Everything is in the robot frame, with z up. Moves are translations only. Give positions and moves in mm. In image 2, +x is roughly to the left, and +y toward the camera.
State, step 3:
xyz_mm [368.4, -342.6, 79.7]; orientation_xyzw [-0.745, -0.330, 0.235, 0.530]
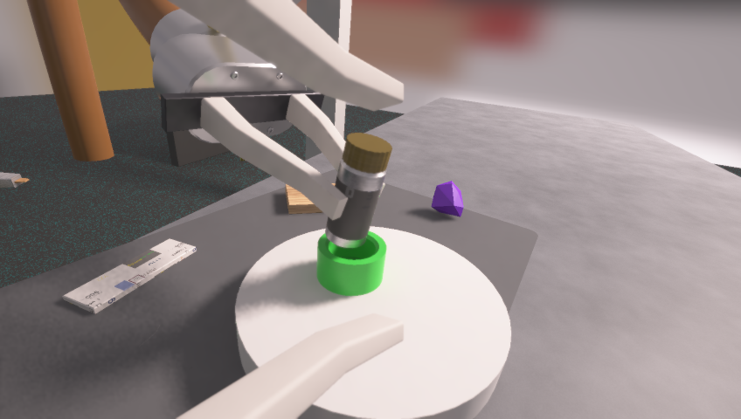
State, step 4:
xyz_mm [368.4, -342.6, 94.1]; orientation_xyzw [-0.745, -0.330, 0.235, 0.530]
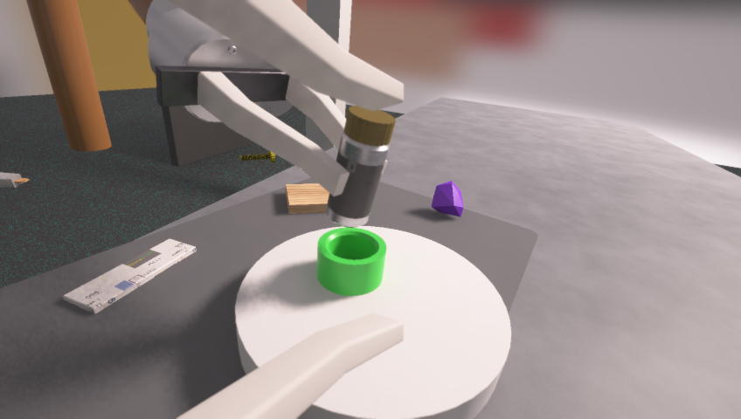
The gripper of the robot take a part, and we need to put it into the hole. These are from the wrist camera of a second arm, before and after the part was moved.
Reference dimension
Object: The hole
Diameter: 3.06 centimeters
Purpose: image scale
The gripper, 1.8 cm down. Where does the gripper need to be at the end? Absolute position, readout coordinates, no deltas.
[368.4, -342.6, 76.1]

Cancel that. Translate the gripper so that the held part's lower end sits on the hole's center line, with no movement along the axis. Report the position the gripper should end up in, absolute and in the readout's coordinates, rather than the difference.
[363.4, -343.0, 94.1]

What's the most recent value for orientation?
[-0.745, -0.330, 0.235, 0.530]
